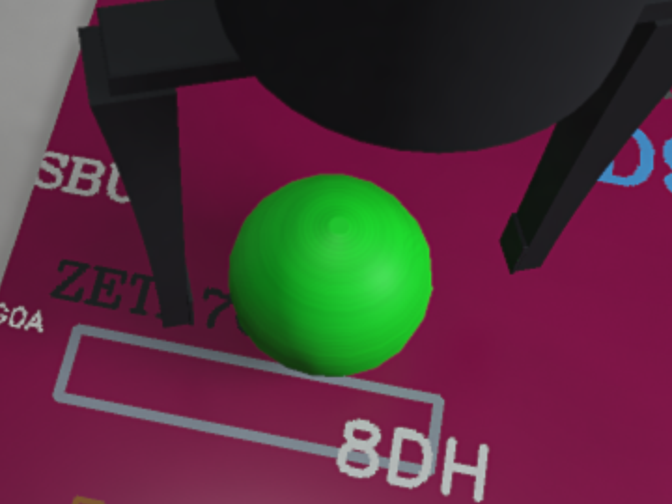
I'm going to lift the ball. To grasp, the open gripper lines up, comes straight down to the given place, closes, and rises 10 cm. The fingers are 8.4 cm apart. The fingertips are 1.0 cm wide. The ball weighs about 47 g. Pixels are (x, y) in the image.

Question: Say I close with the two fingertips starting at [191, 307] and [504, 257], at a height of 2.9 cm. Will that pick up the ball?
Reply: Yes
